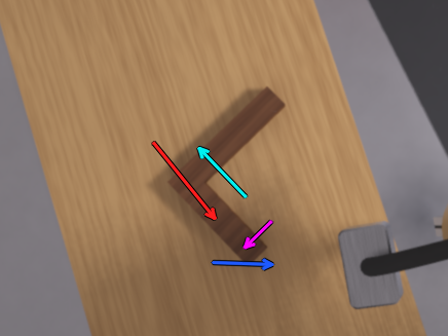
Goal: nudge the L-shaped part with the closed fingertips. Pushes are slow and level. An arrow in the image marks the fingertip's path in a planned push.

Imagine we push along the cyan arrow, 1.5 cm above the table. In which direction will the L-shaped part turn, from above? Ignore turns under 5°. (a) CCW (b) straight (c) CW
b
